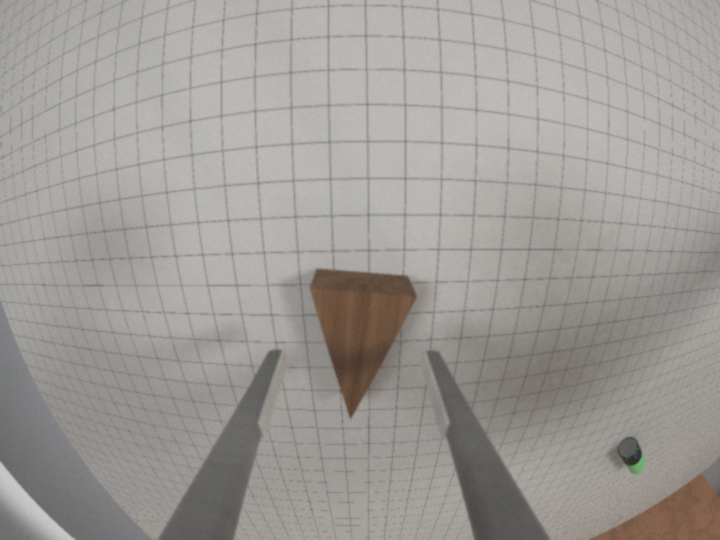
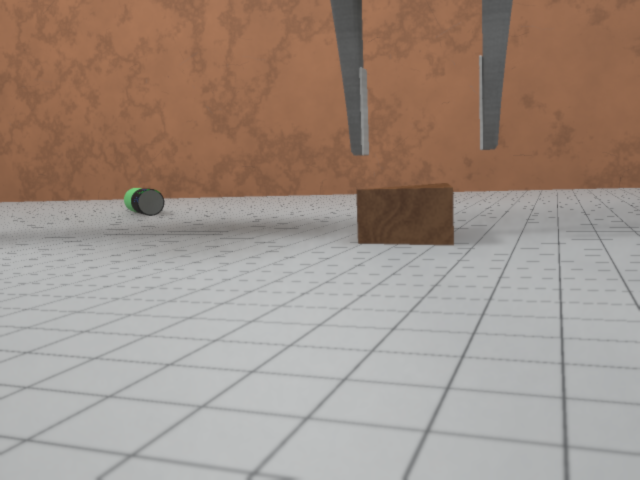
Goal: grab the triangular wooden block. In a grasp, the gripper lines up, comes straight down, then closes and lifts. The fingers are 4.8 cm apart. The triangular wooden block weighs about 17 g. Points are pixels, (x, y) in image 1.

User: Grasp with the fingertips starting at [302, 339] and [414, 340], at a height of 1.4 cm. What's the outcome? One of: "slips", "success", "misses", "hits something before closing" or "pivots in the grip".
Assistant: success
